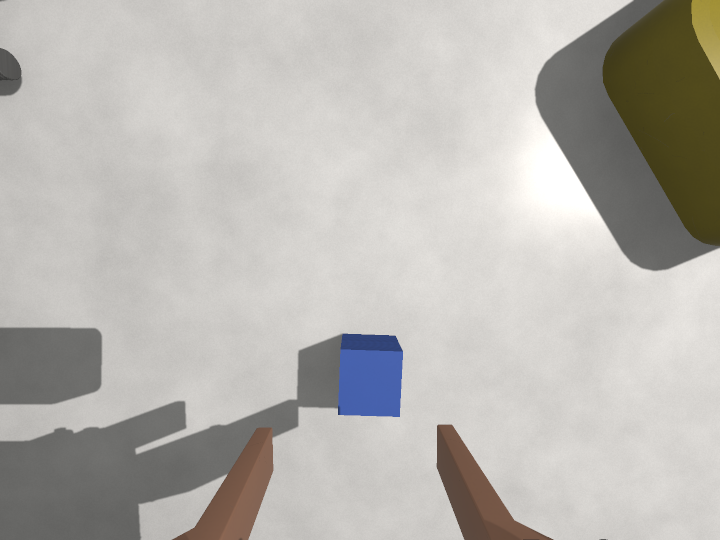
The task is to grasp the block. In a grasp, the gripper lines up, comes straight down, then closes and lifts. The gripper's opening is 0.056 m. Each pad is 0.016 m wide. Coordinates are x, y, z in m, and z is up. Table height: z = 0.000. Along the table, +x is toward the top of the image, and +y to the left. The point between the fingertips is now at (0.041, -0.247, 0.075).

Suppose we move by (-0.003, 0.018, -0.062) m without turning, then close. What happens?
A finger hits the block on the way in.

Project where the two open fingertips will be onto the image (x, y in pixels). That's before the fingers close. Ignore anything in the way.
(269, 382) and (374, 380)

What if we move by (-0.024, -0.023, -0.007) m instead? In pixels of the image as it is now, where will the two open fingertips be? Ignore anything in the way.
(342, 498) and (493, 494)

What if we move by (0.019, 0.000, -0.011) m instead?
(279, 381) and (429, 379)

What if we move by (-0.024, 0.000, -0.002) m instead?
(275, 510) and (434, 507)

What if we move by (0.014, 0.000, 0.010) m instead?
(263, 425) and (446, 422)

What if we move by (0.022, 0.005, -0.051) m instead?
(287, 342) and (400, 340)

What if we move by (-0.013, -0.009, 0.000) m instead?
(300, 486) and (462, 482)

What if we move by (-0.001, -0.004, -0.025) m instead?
(298, 414) and (431, 411)
